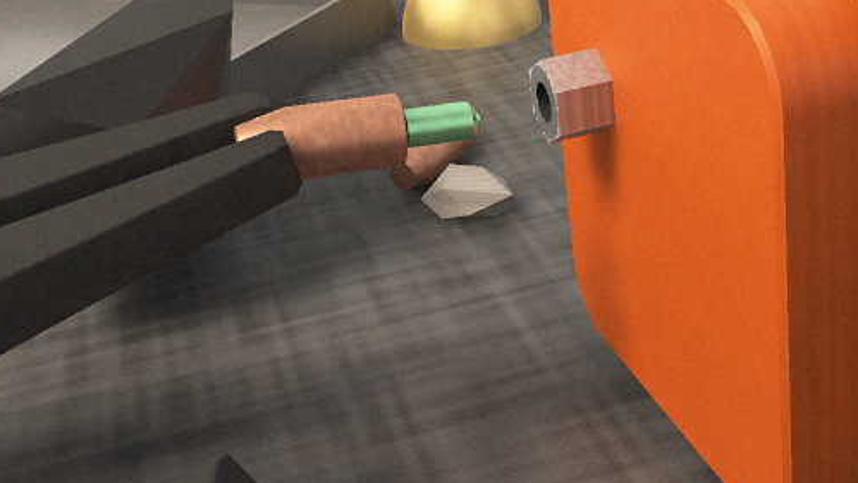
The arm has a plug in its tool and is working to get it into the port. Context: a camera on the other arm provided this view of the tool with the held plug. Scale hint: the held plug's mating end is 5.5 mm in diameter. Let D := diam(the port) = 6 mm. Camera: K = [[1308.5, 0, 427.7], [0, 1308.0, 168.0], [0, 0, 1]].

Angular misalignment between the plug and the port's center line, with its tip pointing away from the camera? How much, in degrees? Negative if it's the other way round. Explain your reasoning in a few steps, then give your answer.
If it were straight, the plug would be seen about 76° from end-on
It's seen about 76° from end-on
Its back end leans 76 - 76 = 0°
Answer: 0
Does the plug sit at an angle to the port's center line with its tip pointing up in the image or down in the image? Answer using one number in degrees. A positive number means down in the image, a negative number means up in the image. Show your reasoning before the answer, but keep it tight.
Tip at (473, 119)
20 mm back along its center line: (335, 137)
If it were straight, that would be at (337, 150)
The difference has a component of 13.0 px up in the image
At about 7.19 px/mm, that's 13.0 / 7.19 = 1.8 mm
Its back end leans asin(1.8 / 20) = 5° that way, so its tip points down in the image
Answer: 5
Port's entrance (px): (544, 102)
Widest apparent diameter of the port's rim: 42 px
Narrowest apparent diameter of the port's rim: 12 px
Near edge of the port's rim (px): (550, 101)
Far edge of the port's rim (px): (538, 103)
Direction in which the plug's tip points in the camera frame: [0.97, -0.13, 0.21]
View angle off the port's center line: 73°
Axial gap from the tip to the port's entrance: 10.7 mm
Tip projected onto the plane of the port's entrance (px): (544, 103)
